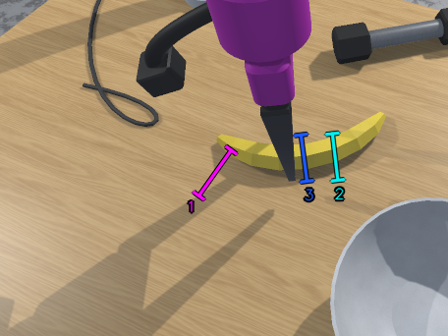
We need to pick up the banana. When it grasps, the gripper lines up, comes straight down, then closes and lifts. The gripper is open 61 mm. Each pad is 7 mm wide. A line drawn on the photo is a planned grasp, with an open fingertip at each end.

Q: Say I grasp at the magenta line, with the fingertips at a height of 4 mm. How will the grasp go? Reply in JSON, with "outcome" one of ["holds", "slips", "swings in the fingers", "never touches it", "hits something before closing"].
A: {"outcome": "hits something before closing"}
